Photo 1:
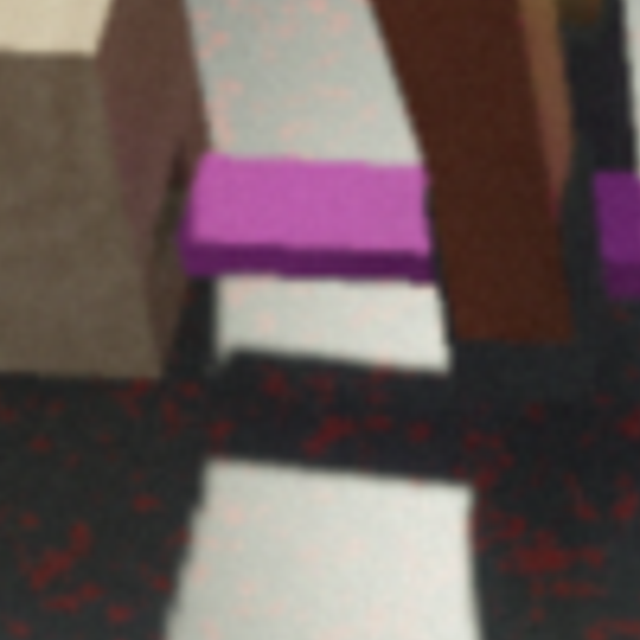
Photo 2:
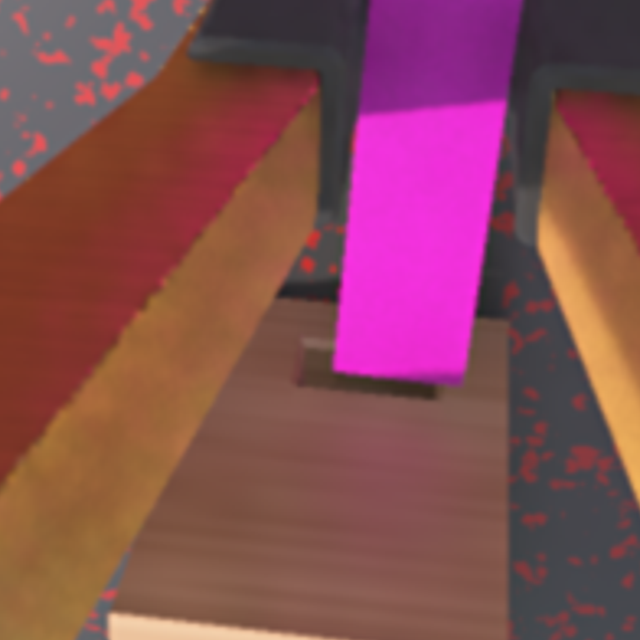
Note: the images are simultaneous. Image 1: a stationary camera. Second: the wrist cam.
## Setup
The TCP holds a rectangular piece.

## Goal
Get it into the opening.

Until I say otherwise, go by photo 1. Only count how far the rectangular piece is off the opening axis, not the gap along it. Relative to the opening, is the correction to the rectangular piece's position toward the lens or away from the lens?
Away from the lens
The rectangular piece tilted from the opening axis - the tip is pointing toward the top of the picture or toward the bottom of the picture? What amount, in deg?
0°
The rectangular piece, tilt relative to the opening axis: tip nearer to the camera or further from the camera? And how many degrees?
Further, 4°
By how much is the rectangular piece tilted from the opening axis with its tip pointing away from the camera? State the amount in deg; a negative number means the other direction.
4
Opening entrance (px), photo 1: [172, 210]
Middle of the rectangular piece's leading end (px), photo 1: [195, 214]
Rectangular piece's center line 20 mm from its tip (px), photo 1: [409, 224]
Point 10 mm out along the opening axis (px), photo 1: [280, 215]
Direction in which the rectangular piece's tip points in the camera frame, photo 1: [-0.99, -0.06, 0.11]
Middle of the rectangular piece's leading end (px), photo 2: [399, 360]
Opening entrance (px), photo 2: [369, 368]
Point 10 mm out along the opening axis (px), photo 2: [374, 276]
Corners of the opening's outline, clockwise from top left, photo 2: [306, 341], [438, 355], [435, 396], [297, 381]
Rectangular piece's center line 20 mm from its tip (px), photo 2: [423, 170]
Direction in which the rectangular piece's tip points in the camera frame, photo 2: [-0.09, 0.89, 0.44]
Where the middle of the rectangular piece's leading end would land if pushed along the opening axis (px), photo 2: [397, 387]
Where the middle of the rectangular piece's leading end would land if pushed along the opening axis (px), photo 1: [163, 212]
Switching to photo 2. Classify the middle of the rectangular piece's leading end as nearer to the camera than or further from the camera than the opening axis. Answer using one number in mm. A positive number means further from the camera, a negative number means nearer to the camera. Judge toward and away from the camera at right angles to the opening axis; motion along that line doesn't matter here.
-2
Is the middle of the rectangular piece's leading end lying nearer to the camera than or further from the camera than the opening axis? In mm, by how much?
Nearer, 2 mm
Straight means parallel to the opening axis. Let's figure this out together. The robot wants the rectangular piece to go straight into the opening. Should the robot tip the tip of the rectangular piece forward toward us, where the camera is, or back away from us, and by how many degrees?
Forward toward us, 3 degrees.
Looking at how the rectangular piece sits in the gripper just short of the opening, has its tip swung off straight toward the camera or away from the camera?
Its tip has swung 3° away from the camera.
